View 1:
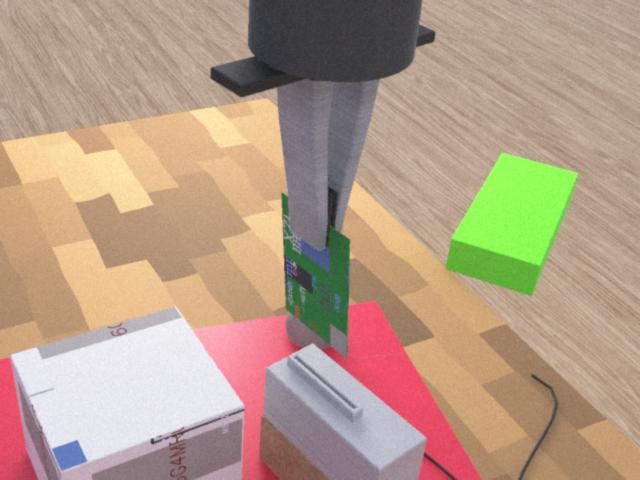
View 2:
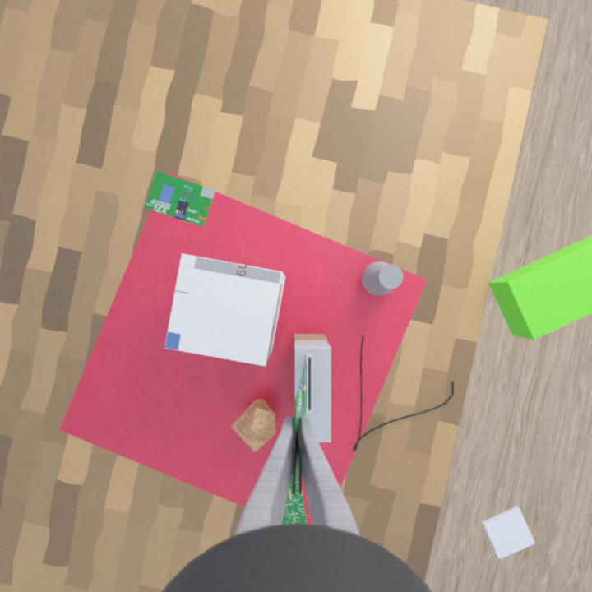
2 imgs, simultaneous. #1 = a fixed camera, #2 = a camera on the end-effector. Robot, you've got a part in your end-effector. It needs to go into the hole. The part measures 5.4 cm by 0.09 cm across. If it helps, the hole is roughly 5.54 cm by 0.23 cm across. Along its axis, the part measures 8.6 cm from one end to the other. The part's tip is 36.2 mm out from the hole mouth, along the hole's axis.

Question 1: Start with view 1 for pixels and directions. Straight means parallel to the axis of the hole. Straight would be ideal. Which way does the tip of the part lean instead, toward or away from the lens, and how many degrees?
Away from the lens, 4°
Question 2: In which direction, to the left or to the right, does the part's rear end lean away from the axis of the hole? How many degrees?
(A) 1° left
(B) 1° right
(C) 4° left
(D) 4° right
C
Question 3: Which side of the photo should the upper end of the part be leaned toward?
The right.
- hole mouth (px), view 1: (324, 381)
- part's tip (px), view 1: (315, 333)
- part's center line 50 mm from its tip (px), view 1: (315, 267)
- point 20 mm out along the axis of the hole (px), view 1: (327, 356)
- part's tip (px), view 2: (306, 391)
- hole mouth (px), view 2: (309, 384)
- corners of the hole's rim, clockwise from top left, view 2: (308, 357), (310, 357), (310, 410), (308, 410)
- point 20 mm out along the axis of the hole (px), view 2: (310, 391)
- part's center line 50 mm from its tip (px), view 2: (301, 417)
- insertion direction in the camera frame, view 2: [0.00, 0.00, 1.00]
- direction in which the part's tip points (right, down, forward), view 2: [0.11, 0.00, 0.99]
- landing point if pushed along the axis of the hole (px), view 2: (304, 378)
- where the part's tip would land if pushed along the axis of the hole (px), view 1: (311, 378)
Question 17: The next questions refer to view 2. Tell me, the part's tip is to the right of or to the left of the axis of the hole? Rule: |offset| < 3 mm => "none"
left
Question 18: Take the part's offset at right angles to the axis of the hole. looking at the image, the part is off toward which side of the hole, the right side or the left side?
the left side
